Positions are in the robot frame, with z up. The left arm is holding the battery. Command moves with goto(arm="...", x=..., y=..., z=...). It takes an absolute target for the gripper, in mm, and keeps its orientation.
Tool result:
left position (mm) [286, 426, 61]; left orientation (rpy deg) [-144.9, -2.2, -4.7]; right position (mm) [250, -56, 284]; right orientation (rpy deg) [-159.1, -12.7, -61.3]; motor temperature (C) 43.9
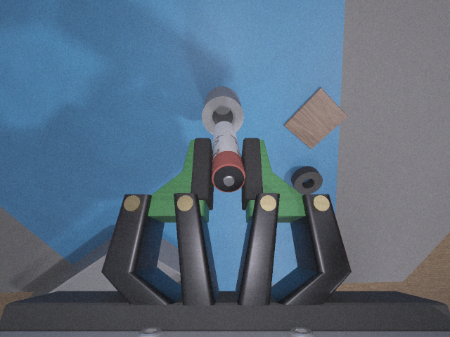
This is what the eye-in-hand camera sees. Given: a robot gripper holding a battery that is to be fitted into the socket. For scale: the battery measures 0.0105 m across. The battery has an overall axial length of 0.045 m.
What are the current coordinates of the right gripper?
[250, -56, 284]

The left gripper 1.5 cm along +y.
goto(arm="left", x=286, y=441, z=61)
